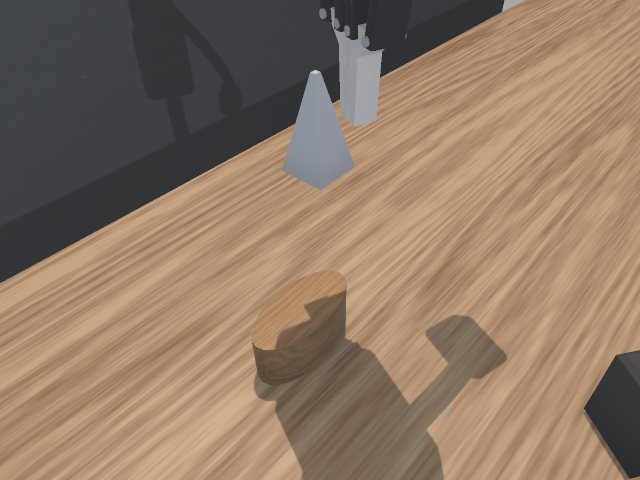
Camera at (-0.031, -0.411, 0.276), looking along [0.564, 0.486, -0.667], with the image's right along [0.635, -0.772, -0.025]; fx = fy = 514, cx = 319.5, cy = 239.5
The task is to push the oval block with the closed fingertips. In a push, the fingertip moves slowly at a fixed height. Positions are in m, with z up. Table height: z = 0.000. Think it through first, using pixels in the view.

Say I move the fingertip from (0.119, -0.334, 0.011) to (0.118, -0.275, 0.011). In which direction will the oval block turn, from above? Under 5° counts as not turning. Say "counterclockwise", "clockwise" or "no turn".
Center of mass: (302, 325)
Path: (394, 388) to (314, 338)
Looking along the push, its line passes 0.001 m right of the center of mass.
That leaves almost no lever to turn it.
Answer: no turn
